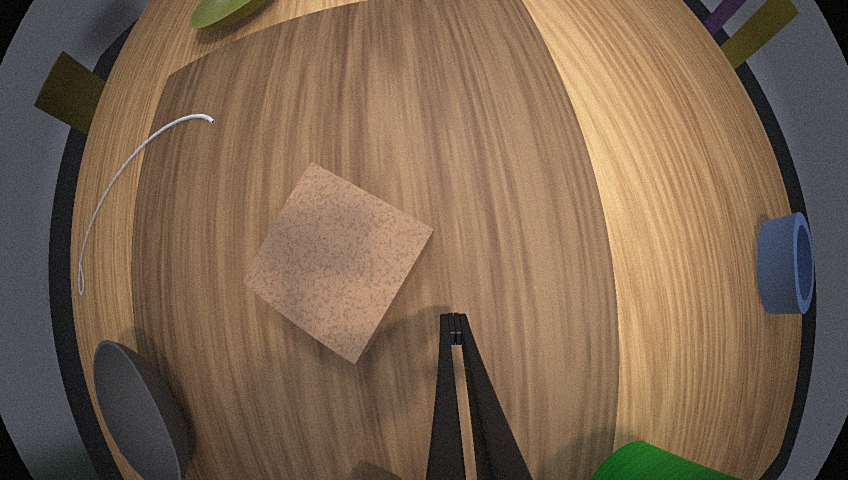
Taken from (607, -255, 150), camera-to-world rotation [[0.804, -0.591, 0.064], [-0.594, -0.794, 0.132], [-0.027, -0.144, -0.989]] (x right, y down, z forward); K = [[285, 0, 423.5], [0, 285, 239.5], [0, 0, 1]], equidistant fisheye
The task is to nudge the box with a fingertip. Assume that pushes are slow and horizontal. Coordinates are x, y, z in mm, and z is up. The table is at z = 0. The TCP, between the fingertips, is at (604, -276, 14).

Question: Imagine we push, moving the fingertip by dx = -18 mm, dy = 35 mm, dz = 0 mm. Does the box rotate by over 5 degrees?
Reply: No.

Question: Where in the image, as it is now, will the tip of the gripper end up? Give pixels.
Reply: (378, 281)

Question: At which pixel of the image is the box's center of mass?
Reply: (338, 260)

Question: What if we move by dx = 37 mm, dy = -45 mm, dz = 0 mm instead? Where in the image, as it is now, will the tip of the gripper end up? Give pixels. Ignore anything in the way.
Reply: (562, 340)

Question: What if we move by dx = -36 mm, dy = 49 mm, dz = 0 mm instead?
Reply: (334, 279)

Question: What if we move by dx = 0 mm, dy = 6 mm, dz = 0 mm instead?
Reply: (444, 308)

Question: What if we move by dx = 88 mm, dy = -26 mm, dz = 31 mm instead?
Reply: (643, 242)
